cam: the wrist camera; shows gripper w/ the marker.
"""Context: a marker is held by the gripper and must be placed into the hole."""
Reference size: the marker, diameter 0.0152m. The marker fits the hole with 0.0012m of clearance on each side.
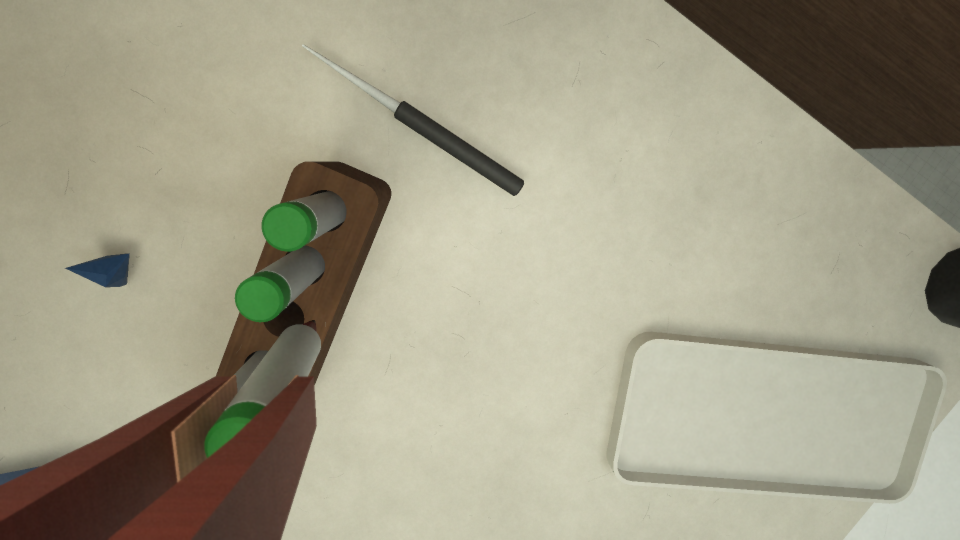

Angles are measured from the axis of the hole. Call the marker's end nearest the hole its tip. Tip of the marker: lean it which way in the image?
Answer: Right
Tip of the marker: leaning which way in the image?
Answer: Left
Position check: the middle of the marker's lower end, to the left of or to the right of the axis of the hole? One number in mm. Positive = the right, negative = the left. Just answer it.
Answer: 14.1
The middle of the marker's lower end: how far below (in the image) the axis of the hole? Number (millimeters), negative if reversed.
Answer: -0.2
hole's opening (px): x=283, y=318
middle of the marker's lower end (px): x=313, y=321
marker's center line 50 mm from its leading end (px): x=286, y=366
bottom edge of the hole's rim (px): x=285, y=337
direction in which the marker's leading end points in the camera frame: [-0.13, -0.20, 0.97]
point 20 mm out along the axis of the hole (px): x=268, y=333
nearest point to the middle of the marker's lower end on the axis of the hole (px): x=279, y=322
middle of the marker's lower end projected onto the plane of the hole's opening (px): x=316, y=317
